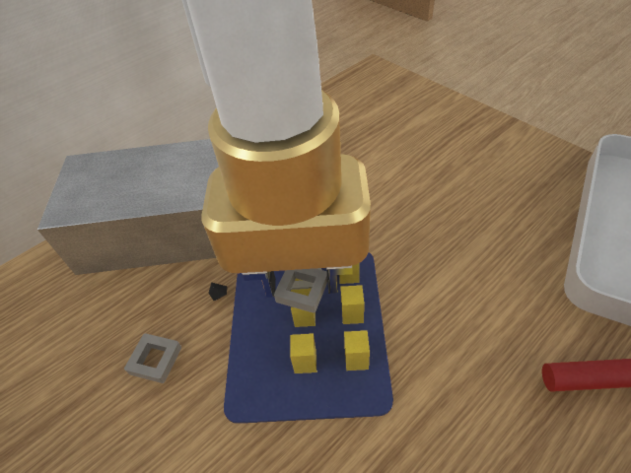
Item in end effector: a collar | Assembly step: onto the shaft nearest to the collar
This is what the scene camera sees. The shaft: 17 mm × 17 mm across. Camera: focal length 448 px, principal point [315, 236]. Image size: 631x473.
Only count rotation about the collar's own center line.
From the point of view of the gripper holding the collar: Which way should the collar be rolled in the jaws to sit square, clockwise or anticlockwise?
Anticlockwise
